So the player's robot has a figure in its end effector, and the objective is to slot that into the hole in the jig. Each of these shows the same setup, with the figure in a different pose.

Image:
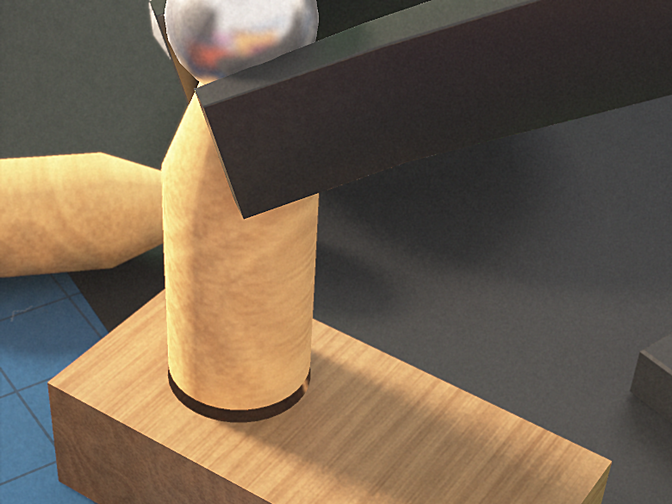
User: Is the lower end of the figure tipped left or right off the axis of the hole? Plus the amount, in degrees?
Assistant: 0.0°

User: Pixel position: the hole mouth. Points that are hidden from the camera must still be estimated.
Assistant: (239, 372)

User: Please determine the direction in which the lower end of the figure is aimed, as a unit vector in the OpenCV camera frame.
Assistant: [-0.08, 0.76, 0.64]

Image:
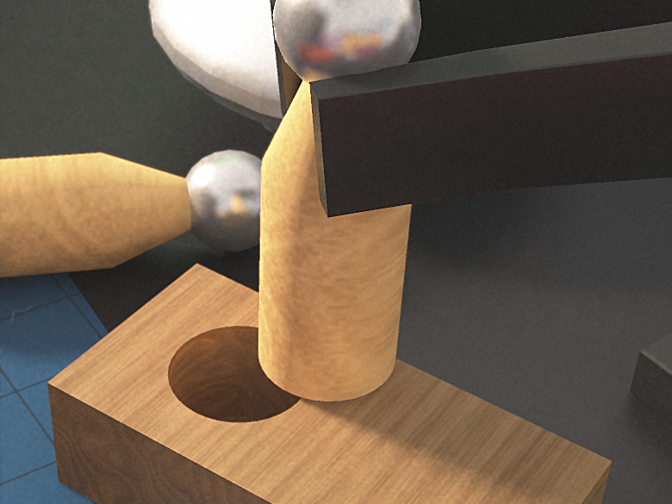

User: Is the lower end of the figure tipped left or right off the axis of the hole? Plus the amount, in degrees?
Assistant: 0.0°

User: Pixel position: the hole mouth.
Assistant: (239, 372)

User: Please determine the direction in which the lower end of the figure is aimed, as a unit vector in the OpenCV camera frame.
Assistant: [-0.08, 0.76, 0.64]

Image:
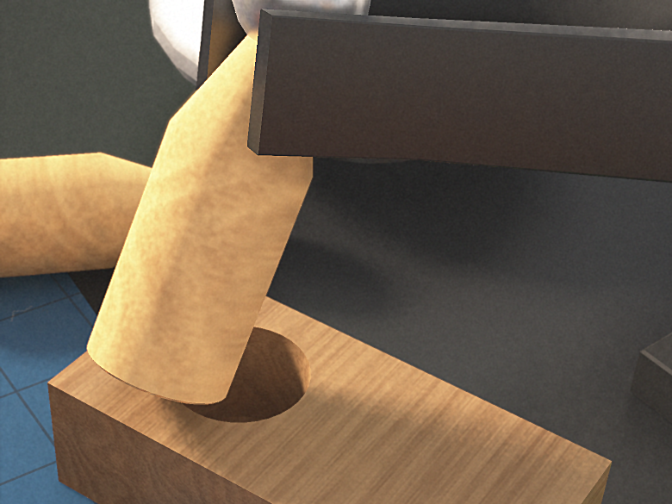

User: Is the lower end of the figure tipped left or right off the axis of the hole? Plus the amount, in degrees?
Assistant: 21.0° left

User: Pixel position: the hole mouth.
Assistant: (239, 372)

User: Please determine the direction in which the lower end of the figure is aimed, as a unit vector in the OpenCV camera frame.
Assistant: [-0.38, 0.90, 0.21]
